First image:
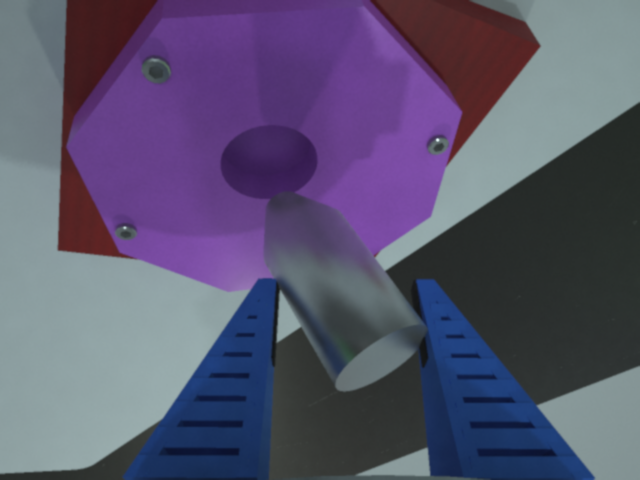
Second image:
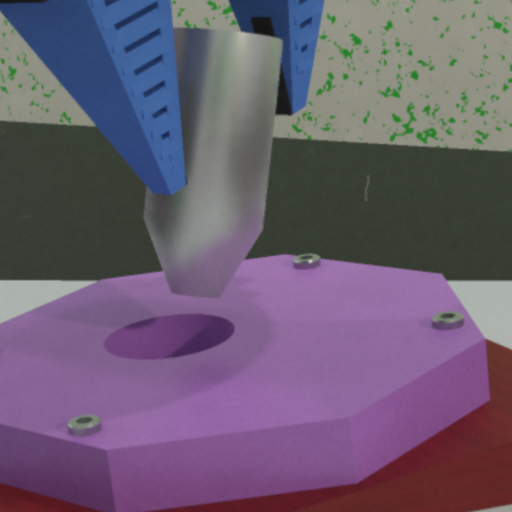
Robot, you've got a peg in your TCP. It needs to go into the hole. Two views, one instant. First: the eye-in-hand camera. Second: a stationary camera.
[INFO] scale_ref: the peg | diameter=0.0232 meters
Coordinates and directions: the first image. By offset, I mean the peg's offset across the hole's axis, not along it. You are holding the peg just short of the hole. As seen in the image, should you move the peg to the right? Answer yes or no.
No
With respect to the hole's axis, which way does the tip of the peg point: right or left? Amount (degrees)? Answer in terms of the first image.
19° left
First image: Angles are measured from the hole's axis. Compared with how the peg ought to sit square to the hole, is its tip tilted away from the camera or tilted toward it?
Toward it
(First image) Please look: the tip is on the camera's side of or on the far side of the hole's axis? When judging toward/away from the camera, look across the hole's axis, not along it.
Far side
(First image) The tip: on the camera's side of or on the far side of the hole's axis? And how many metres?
0.007 m to the far side
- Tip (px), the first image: (281, 204)
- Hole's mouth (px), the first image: (269, 165)
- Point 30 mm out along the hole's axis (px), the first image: (282, 251)
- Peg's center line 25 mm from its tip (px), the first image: (325, 272)
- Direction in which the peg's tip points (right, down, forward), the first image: [-0.47, -0.69, 0.54]
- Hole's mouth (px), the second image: (169, 335)
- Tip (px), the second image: (195, 295)
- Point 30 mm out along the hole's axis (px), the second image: (149, 189)
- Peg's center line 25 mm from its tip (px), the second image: (208, 166)
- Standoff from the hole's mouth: 0.009 m
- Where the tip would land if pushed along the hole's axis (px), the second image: (201, 337)
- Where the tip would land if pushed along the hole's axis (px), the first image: (278, 182)
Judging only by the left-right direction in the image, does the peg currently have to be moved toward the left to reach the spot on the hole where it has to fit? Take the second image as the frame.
Yes
